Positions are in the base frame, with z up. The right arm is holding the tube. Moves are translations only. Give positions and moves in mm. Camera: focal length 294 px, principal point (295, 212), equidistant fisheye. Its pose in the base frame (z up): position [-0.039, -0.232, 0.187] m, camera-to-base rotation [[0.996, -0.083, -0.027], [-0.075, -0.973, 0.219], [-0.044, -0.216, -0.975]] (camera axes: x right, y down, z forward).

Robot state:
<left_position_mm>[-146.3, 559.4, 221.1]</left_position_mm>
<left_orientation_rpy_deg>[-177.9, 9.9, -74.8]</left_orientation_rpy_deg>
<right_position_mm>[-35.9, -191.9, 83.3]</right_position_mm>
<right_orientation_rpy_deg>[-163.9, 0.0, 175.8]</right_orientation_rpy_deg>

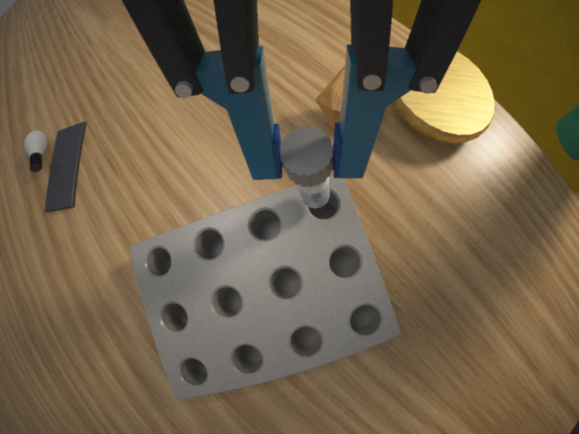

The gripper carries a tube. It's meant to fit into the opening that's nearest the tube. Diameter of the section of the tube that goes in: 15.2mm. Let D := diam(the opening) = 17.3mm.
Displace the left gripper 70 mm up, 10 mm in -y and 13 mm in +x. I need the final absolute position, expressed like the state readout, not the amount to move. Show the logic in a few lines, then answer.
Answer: Now at [-146.3, 559.4, 221.1]
Move by [13.0, -10.0, 70.0]
x: -146.3 + 13.0 = -133.3
y: 559.4 - 10.0 = 549.4
z: 221.1 + 70.0 = 291.1
=> [-133.3, 549.4, 291.1]

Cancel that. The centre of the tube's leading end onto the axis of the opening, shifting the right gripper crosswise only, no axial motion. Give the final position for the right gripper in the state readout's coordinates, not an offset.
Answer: [-31.5, -194.9, 83.3]
